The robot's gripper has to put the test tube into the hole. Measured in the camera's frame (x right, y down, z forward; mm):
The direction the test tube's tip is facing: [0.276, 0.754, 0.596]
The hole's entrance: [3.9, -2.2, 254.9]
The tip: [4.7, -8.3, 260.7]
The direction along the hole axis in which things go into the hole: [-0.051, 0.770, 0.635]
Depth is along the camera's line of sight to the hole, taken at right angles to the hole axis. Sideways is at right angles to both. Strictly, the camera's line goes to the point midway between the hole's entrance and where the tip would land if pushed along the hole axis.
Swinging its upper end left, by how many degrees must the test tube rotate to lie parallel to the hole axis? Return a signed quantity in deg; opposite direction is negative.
-19.0
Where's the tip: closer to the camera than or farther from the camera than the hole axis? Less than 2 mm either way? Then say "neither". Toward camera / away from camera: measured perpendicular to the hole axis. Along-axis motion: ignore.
farther
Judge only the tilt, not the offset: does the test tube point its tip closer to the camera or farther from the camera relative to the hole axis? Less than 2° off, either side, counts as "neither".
neither
